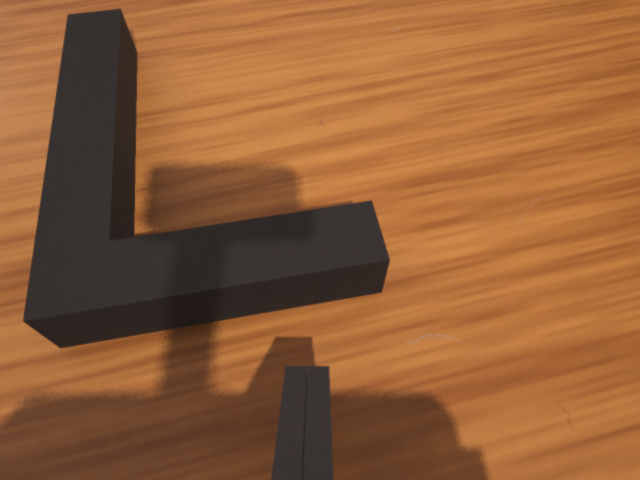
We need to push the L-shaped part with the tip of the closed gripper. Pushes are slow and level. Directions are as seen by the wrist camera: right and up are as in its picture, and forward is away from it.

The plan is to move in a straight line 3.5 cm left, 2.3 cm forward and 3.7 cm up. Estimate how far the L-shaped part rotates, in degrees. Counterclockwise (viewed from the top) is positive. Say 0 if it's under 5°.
0

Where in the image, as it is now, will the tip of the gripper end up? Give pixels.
(199, 251)

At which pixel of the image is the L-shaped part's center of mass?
(147, 190)

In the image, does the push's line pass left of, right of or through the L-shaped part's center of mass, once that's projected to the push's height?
Through it
